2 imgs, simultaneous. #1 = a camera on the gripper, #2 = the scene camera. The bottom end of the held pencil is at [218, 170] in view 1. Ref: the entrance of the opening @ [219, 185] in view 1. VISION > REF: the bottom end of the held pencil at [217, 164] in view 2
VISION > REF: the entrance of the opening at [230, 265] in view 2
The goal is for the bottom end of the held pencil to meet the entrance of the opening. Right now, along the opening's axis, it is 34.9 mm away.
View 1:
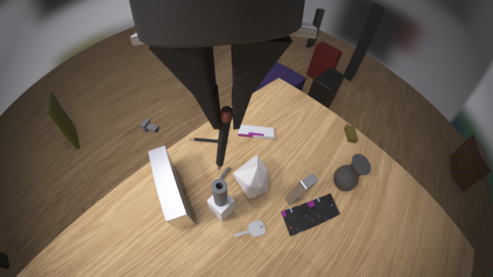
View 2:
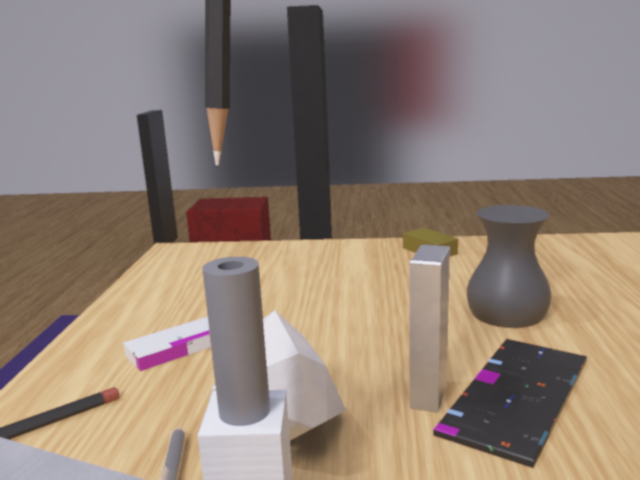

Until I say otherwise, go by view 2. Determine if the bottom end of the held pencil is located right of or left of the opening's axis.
left
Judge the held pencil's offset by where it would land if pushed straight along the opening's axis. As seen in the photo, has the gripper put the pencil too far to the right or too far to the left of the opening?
It has put it too far to the left.
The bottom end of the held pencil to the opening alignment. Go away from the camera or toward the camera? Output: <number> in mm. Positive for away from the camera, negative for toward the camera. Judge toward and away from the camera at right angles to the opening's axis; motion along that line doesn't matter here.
-3
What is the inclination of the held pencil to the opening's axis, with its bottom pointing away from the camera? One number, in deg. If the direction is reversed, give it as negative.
0
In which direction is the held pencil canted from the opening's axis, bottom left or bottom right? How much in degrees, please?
left, 6 degrees
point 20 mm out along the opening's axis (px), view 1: [218, 179]
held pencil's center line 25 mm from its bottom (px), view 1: [220, 159]
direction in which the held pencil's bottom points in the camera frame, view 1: [-0.17, 0.55, 0.81]
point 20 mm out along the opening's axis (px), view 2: [225, 209]
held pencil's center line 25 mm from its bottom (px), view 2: [217, 87]
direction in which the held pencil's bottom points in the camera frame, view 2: [-0.06, 0.96, 0.29]
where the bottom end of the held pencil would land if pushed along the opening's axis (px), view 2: [226, 263]
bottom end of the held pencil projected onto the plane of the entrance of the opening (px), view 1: [219, 183]
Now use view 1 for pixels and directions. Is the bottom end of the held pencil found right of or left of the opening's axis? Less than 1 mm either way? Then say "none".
none
